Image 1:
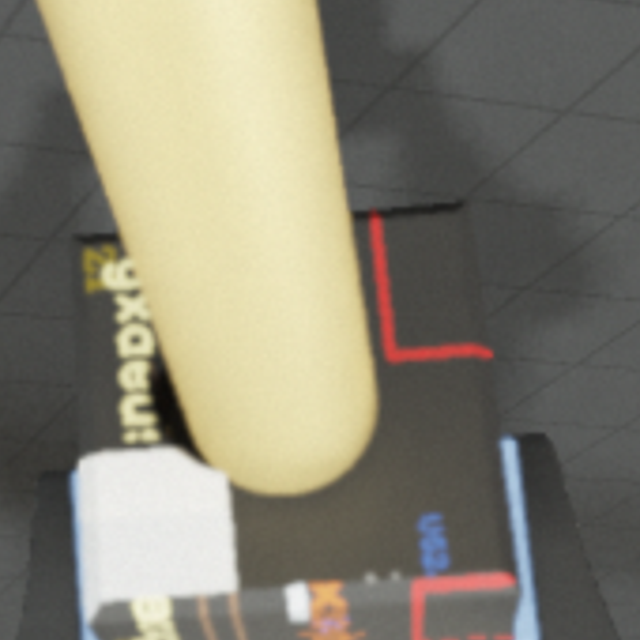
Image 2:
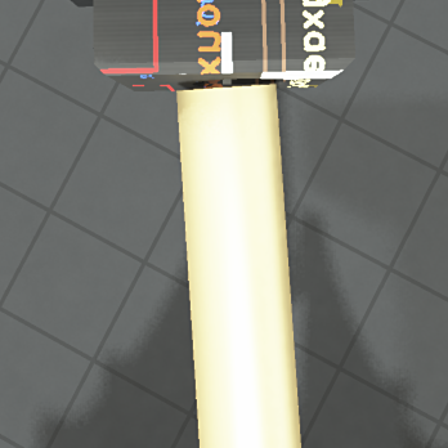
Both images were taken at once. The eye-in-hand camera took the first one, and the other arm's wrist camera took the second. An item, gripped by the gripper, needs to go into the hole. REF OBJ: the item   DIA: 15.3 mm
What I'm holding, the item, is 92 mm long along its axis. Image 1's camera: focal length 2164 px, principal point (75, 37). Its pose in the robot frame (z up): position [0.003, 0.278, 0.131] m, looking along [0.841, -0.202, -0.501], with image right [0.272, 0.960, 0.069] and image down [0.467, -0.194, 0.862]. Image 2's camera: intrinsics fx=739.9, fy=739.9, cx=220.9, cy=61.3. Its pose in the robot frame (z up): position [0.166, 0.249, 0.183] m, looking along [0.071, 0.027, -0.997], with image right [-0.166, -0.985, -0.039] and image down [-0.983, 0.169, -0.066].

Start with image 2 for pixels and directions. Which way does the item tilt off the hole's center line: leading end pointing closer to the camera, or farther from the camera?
Closer
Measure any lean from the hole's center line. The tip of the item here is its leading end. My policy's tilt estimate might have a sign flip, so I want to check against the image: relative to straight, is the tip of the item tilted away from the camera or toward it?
The tip is tilted toward the camera.
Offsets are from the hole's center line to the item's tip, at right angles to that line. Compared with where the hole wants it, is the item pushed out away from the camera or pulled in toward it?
Pulled in
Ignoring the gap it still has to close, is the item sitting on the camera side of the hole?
Yes
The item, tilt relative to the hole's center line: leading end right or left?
Left
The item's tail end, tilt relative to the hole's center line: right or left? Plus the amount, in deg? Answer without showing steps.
Right, 2°
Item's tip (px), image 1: (281, 403)
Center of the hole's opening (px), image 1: (242, 375)
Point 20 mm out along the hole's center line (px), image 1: (225, 290)
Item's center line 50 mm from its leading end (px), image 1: (205, 103)
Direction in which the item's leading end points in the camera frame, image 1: [0.18, 0.52, 0.84]
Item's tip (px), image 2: (226, 87)
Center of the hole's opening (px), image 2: (245, 83)
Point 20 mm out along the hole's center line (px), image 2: (249, 212)
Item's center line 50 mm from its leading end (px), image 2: (248, 417)
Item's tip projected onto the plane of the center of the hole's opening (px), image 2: (226, 82)
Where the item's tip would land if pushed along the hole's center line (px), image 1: (282, 406)
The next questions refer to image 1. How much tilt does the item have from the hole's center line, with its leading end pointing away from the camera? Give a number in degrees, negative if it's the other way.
-5
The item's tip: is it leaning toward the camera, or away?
toward
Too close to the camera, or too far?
Too close.
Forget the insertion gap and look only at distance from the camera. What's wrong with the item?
Too close to the camera.
